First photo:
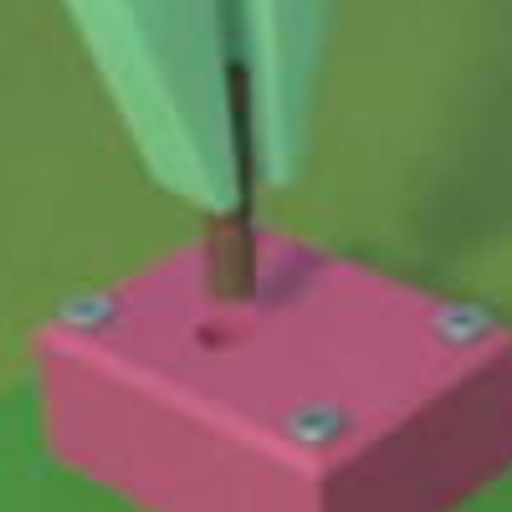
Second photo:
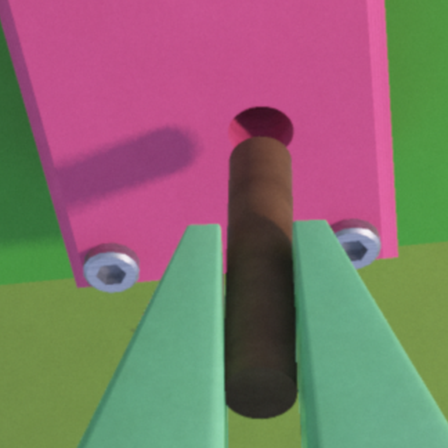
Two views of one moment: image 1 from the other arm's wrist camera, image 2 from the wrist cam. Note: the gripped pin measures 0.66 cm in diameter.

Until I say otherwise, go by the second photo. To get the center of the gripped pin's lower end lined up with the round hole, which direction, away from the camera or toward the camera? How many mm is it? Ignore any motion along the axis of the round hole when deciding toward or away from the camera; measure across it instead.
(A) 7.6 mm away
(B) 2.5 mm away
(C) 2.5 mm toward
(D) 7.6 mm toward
B
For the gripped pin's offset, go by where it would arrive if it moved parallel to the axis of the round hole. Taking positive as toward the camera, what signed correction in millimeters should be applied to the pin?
-2.5 mm
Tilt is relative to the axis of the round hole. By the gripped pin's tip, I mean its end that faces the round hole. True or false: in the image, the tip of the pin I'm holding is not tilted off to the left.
True
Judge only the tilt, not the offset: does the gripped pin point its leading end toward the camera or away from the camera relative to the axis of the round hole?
Away
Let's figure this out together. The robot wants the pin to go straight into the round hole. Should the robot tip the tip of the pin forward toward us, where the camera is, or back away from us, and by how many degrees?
Forward toward us, 3 degrees.
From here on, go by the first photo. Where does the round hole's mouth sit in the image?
[223, 333]
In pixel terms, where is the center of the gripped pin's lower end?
[231, 290]
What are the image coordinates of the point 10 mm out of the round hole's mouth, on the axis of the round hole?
[217, 271]
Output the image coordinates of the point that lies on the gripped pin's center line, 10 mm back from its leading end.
[229, 227]
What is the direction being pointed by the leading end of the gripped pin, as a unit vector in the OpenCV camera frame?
[-0.06, 0.89, 0.45]
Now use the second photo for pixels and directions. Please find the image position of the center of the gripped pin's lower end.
[260, 162]
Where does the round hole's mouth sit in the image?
[260, 132]
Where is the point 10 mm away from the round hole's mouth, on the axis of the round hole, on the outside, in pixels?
[263, 192]
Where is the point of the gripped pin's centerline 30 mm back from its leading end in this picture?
[259, 366]
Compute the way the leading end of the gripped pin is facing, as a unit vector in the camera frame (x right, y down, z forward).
[0.04, -0.67, 0.74]
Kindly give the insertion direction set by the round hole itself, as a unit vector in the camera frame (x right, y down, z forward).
[0.01, -0.71, 0.71]
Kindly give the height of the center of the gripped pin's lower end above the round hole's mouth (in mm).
7.9 mm
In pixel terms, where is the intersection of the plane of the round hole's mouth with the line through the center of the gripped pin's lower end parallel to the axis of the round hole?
[258, 114]
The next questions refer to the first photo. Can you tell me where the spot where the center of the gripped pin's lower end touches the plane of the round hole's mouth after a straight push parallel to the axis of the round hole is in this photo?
[236, 339]
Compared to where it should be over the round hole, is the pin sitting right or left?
right
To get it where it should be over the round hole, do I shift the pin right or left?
left
